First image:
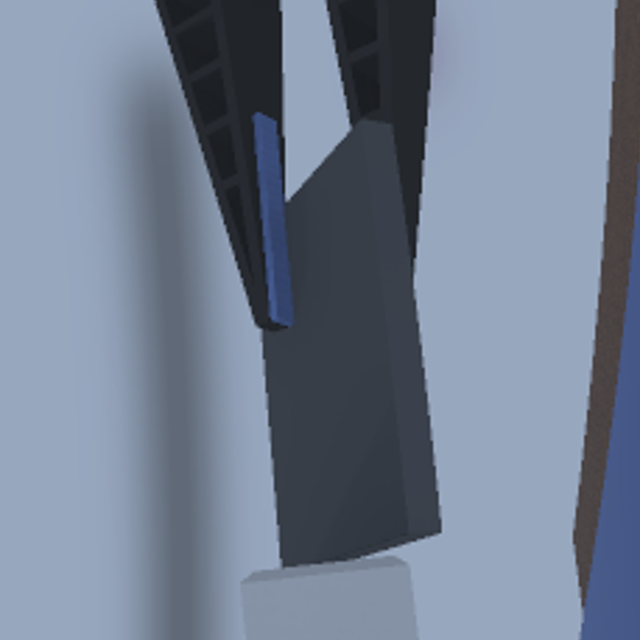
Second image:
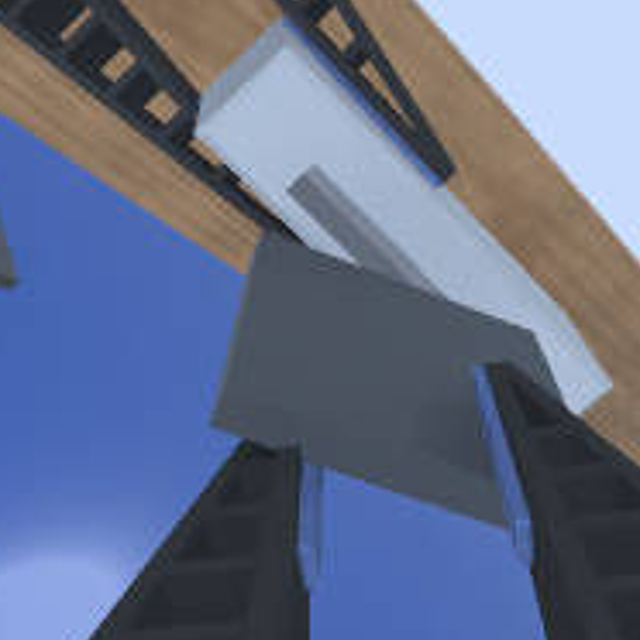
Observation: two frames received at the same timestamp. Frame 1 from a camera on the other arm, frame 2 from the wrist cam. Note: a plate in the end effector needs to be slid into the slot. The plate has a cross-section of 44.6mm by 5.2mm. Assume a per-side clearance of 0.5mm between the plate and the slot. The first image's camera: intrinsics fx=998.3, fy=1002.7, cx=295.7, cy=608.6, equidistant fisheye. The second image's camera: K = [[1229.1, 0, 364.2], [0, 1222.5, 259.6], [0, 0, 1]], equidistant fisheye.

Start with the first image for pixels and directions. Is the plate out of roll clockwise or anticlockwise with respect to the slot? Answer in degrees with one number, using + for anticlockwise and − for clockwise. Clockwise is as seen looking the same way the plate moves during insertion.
25
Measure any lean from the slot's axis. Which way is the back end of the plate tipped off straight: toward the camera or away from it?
The back end is tipped toward the camera.
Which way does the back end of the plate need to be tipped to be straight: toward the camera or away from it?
The back end needs to be tipped away from the camera.
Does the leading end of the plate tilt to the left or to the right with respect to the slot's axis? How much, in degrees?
Left, 1 deg
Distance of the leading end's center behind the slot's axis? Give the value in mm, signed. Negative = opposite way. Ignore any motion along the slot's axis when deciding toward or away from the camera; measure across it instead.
-0.8
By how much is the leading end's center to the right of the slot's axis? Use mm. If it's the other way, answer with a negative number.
1.8
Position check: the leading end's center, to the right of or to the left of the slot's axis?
Right
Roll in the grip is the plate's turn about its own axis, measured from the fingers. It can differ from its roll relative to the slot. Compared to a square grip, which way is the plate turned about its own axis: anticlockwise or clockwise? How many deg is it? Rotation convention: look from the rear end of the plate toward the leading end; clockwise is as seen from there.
Clockwise, 29 deg
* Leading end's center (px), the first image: [352, 556]
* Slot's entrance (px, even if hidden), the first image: [346, 604]
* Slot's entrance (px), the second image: [400, 276]
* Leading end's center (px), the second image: [393, 296]
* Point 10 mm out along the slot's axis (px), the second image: [408, 298]
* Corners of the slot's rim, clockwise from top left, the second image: [285, 190], [314, 162], [507, 357], [479, 382]
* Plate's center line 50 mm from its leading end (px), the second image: [412, 430]
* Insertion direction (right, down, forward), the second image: [-0.09, -0.31, 0.95]
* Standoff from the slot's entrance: 7.1 mm
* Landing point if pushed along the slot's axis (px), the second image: [388, 280]
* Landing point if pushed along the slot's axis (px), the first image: [357, 602]
